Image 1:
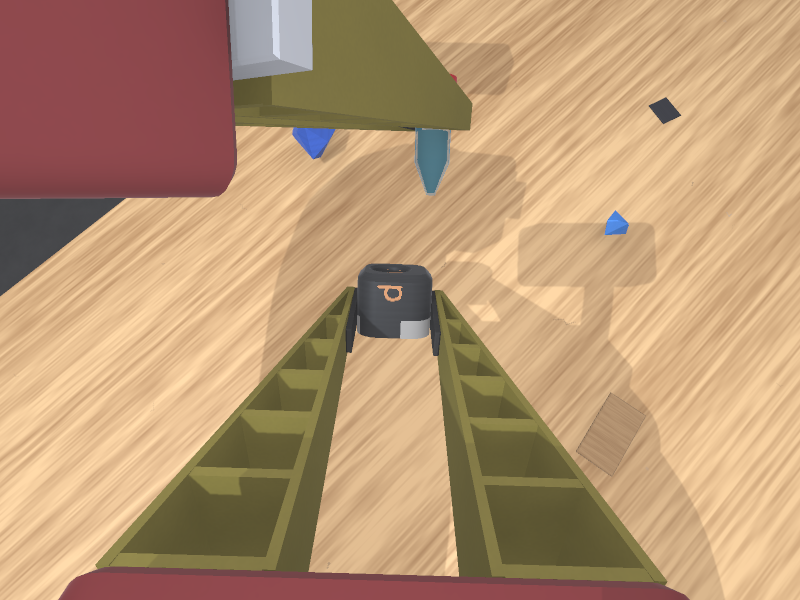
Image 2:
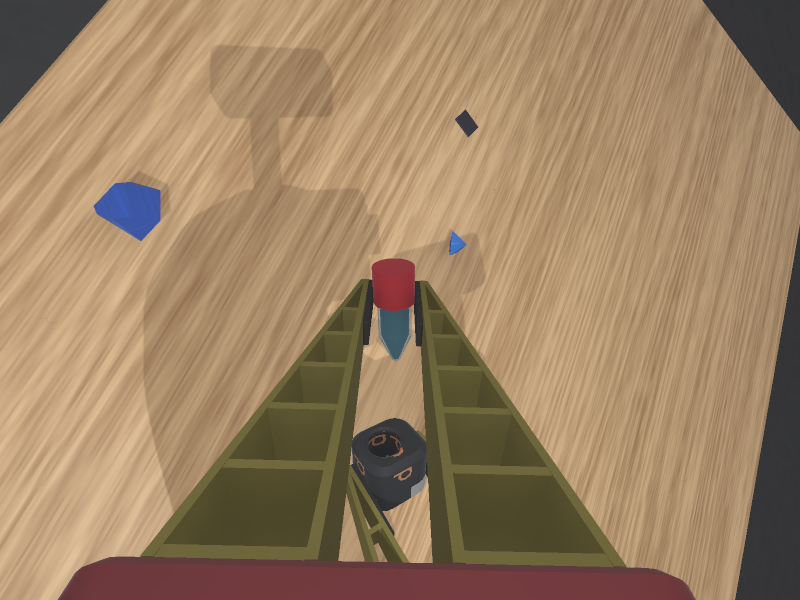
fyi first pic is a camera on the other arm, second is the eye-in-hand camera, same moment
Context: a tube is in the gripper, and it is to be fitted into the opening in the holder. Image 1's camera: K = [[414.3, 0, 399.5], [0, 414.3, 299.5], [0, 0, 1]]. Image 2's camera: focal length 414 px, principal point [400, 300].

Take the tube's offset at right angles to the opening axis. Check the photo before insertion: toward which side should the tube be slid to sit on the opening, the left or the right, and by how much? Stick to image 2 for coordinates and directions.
The left, 4.7 mm

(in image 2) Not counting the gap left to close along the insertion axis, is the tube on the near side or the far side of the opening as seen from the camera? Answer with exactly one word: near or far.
far

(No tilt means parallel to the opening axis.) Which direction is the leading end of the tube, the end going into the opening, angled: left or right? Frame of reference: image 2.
right

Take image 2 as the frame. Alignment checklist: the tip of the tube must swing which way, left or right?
left
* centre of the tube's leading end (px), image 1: [430, 195]
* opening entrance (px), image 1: [390, 268]
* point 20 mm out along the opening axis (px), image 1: [392, 213]
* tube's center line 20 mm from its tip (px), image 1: [432, 140]
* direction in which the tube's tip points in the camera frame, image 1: [-0.02, 0.97, 0.23]
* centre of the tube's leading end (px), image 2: [395, 358]
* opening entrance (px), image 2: [384, 441]
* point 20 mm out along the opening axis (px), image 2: [383, 403]
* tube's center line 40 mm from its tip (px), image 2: [393, 269]
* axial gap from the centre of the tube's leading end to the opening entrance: 26.8 mm
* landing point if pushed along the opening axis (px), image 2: [395, 407]
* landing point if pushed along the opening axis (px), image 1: [426, 263]

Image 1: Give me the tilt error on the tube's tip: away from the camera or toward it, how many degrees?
Toward the camera, 1.9°
